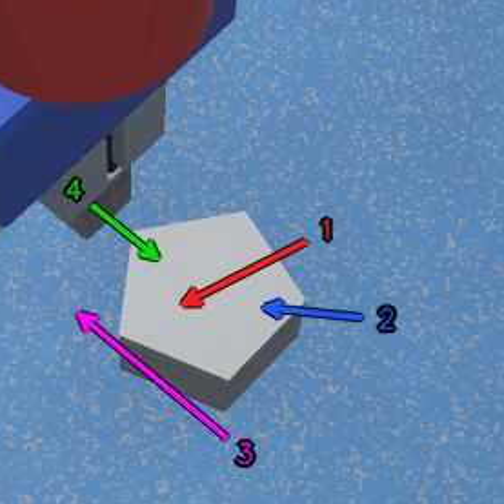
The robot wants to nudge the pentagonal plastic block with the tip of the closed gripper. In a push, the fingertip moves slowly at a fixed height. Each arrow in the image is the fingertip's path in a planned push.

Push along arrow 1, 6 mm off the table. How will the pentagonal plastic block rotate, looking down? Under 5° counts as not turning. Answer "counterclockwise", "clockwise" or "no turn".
counterclockwise
